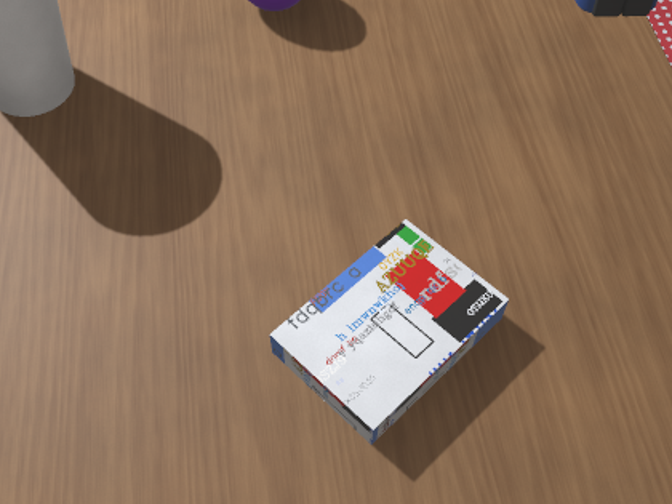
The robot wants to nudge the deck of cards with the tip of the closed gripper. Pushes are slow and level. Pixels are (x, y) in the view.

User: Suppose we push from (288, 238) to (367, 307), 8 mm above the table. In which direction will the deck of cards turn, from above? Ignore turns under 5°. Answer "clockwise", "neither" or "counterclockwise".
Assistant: neither
